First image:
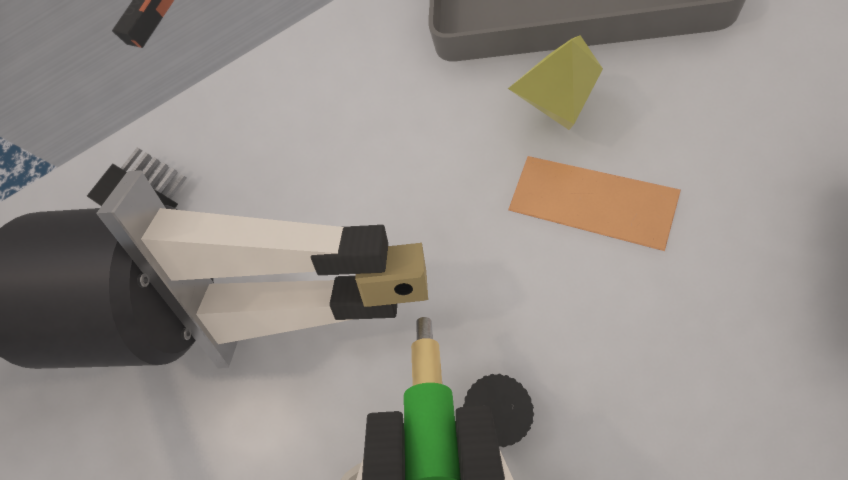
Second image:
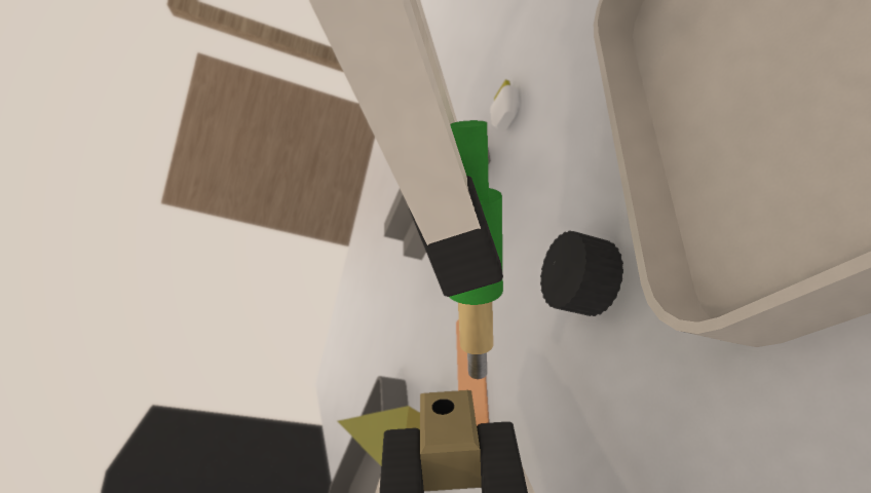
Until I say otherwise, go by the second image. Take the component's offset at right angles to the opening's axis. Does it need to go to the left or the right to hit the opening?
left
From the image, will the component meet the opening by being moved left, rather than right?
Yes
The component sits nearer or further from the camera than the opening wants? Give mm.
Further, 6.3 mm.
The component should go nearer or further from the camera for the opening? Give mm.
Nearer, 6.3 mm.
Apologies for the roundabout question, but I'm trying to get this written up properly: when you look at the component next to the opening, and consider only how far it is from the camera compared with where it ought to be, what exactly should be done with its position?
Move it closer to the camera
